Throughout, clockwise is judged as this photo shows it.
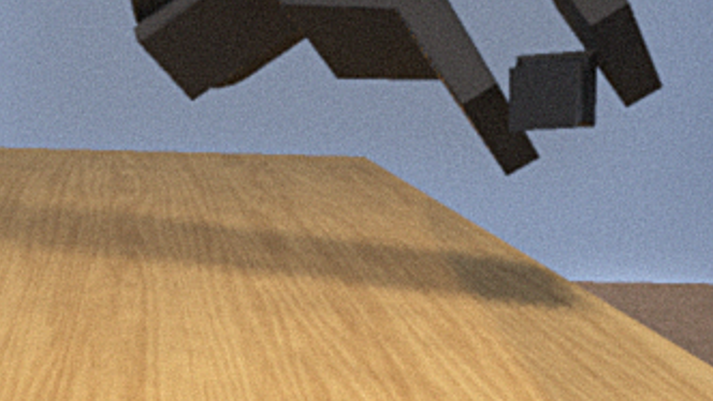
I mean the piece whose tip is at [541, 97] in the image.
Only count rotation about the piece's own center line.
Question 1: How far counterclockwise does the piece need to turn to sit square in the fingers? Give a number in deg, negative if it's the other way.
29.1
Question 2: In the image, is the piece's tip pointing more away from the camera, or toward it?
toward
